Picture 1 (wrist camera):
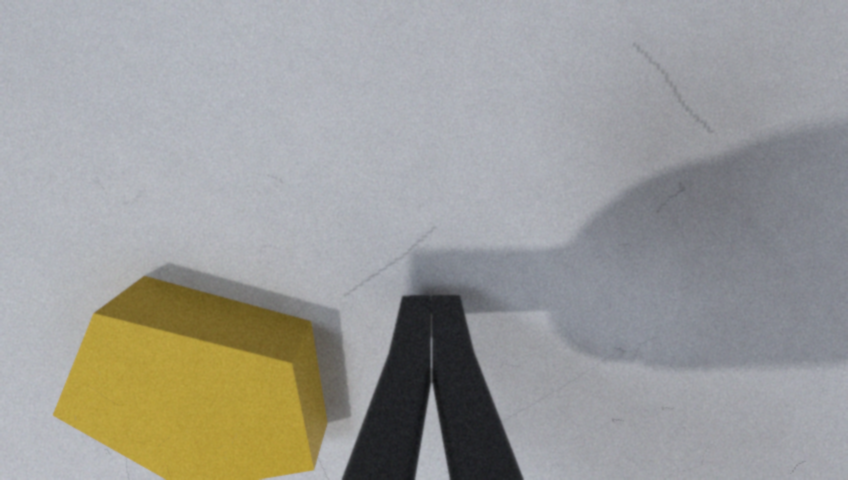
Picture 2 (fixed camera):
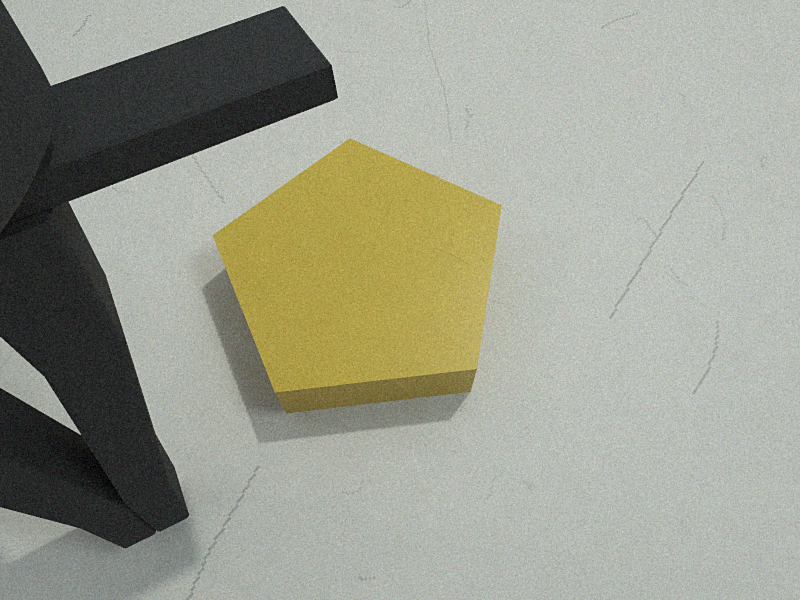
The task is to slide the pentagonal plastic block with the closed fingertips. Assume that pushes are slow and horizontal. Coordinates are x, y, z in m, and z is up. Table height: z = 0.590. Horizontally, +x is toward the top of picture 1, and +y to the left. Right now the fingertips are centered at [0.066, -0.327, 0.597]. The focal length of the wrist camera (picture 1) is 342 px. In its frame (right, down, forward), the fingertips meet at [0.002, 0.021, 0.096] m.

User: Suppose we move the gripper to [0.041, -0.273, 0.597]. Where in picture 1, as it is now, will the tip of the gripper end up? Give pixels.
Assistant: [259, 372]

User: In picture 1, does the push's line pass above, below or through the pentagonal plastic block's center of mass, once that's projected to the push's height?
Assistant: Through it

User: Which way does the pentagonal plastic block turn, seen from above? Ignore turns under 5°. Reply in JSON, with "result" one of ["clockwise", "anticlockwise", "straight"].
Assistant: {"result": "straight"}
